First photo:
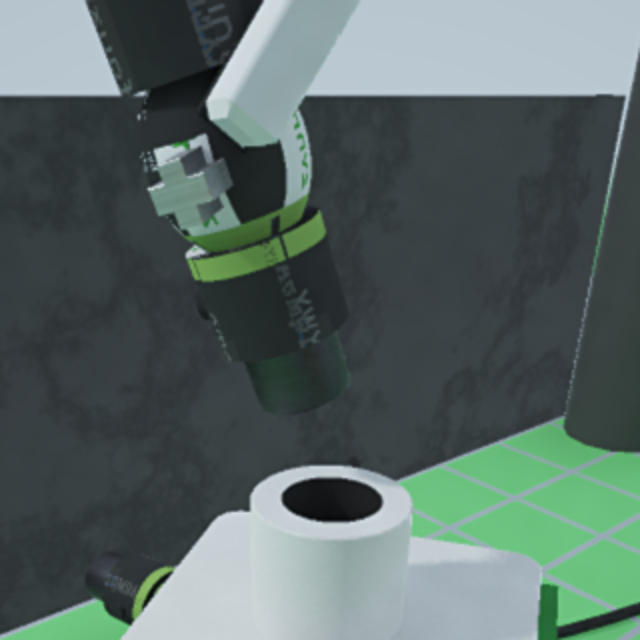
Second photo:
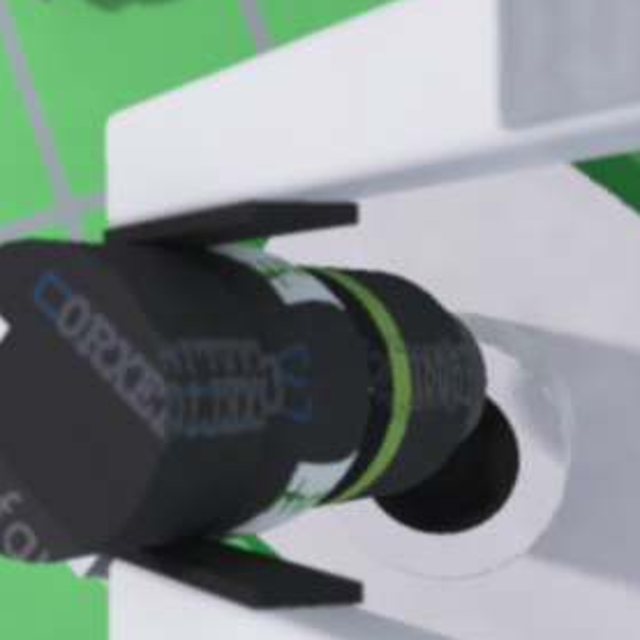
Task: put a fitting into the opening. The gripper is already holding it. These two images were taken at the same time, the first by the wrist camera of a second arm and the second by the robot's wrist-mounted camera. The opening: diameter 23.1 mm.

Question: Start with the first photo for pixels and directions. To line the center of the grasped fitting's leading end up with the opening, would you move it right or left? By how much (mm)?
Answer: Right, 6.6 mm
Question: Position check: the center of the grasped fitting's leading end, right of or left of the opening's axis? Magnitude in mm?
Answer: Left, 6.6 mm
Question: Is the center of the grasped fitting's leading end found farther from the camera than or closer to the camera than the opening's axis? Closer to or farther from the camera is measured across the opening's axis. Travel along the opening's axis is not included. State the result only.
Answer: Farther
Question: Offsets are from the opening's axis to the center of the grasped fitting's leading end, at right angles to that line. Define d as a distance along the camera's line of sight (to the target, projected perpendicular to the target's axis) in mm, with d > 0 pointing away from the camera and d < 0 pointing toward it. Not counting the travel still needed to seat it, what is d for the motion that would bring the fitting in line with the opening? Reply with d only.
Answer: -12.1
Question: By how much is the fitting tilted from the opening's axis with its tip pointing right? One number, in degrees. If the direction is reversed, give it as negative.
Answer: 19
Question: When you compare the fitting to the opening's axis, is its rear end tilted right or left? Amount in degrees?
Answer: Left, 19 deg
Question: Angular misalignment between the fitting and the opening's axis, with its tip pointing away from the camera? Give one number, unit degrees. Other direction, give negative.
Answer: 2
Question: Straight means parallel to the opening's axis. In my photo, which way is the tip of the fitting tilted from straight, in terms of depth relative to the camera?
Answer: Away from the camera
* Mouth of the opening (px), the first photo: (332, 498)
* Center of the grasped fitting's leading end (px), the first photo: (306, 394)
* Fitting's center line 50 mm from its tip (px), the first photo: (227, 159)
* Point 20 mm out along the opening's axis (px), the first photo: (335, 414)
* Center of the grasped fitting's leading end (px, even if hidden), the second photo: (413, 380)
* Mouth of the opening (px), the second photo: (437, 456)
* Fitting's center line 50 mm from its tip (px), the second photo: (216, 390)
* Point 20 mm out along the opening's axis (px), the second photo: (421, 483)
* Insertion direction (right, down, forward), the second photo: [0.34, -0.08, 0.94]
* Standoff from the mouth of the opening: 19.8 mm
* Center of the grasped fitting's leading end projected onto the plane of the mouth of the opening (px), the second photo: (429, 361)
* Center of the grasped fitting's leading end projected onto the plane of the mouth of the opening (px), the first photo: (304, 474)
